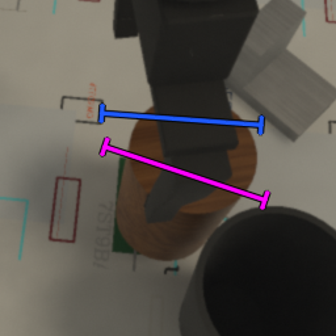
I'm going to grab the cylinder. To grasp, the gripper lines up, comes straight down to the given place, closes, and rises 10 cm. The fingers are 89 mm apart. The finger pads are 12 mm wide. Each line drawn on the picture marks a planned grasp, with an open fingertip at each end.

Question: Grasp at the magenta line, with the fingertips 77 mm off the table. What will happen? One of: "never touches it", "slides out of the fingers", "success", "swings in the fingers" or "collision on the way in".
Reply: success
